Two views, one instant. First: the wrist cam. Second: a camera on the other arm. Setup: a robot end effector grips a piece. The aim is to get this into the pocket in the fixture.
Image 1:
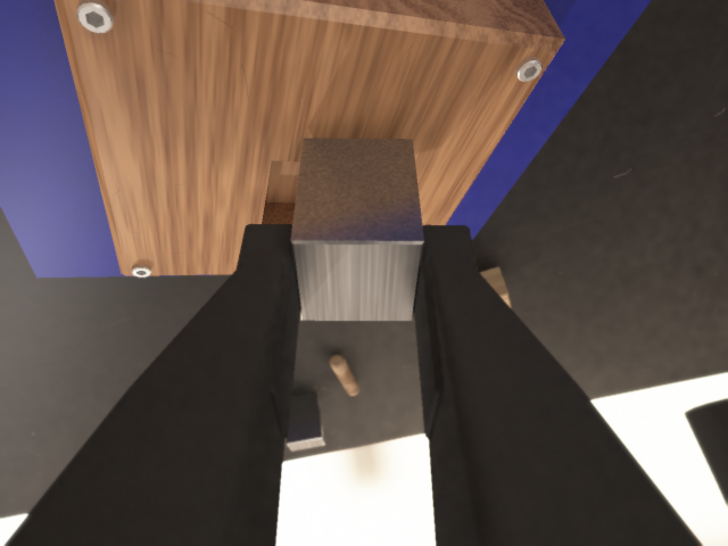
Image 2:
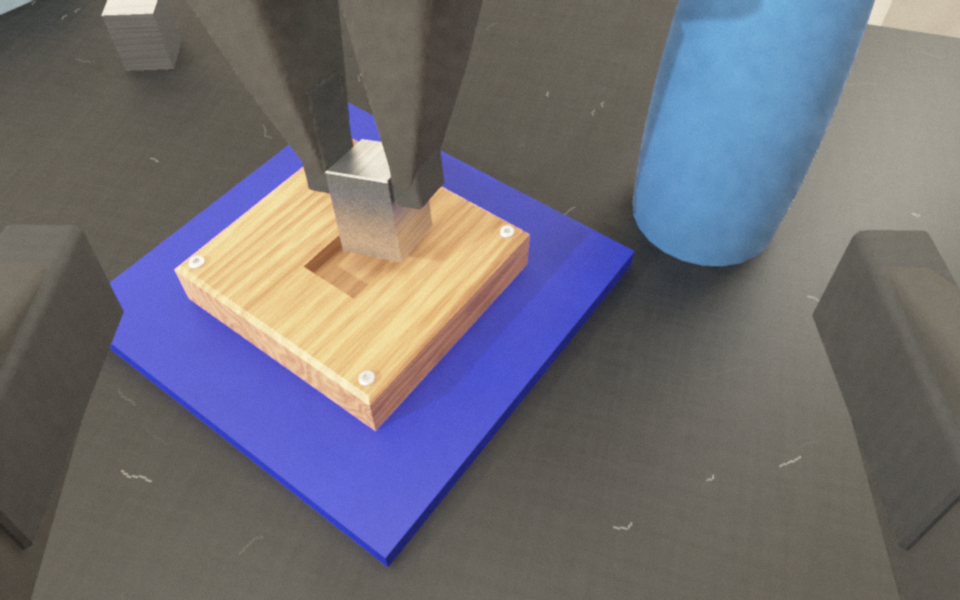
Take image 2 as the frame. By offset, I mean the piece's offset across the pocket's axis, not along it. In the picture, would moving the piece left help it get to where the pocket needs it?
Yes

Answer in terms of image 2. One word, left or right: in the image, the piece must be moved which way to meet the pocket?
left

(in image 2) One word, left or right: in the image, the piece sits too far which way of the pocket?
right

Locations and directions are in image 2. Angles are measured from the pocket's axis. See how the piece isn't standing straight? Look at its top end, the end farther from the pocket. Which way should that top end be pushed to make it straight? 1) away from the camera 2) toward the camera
2

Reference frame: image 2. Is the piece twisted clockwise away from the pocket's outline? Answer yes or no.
No

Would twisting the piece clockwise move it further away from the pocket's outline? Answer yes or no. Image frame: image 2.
No

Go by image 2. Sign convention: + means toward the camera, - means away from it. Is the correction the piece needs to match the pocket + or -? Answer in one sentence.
The correction is +.

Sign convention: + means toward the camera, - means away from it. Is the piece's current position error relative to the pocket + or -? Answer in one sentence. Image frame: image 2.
The error is -.

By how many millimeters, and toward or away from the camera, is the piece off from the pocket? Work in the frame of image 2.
2.4 mm away from the camera.
